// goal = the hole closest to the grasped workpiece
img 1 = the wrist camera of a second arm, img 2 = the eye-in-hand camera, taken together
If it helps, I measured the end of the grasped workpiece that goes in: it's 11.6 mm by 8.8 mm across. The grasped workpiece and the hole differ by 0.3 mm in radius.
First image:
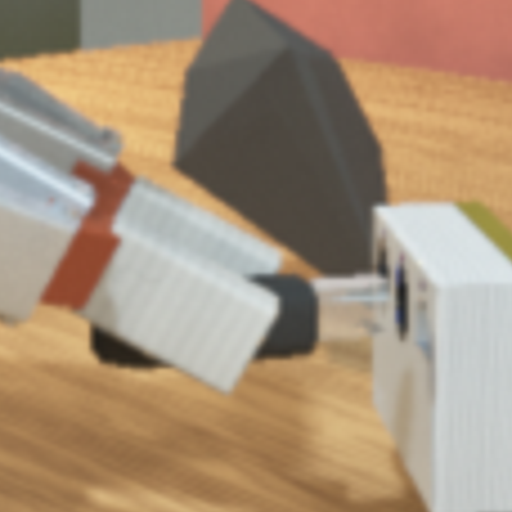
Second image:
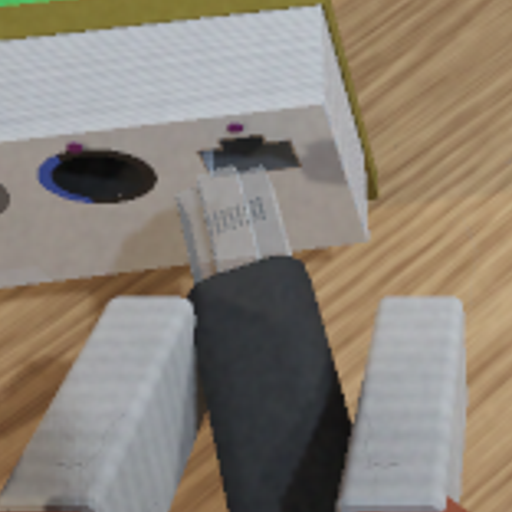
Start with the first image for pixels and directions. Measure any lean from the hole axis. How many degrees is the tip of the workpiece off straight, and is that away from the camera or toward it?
13°, away from the camera
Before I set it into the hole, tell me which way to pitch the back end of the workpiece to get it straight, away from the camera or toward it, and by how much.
Away from the camera by 13°
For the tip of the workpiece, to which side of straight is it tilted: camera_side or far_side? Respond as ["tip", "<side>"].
["tip", "far_side"]
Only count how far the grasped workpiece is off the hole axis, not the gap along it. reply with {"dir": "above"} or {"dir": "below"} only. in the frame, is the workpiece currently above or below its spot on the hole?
{"dir": "above"}
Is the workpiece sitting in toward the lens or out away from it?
out
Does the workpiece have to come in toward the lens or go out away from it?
in
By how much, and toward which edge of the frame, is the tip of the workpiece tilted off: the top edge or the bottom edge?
2° toward the top edge
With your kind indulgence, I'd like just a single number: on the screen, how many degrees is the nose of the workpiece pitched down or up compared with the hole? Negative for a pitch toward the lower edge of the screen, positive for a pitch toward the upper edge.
+2°
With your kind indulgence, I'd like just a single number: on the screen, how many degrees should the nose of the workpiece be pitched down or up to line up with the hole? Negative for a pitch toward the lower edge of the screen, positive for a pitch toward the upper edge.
-2°
